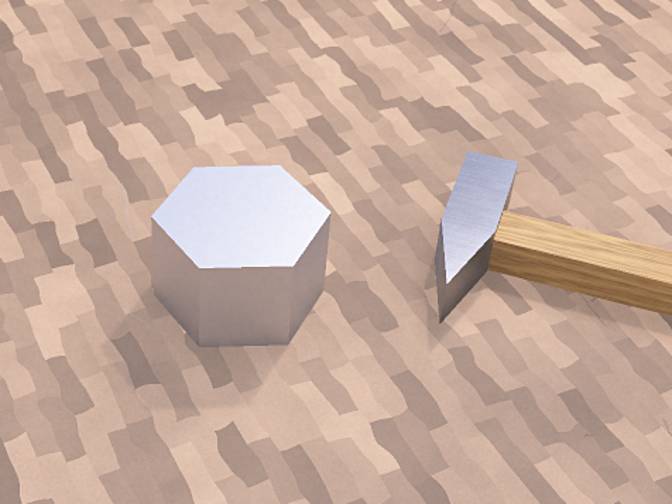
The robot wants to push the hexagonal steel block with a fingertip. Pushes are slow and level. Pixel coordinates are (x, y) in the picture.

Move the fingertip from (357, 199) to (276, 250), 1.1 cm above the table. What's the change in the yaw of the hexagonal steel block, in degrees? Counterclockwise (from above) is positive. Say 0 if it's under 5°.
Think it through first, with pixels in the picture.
In the picture, it goes mostly left.
The center of mass is at (240, 254). Projected to the push's height, it's at (239, 274).
The push's line passes through the center of mass.
Pushing left, through the center of mass, slides it with almost no turn.
Answer: 0
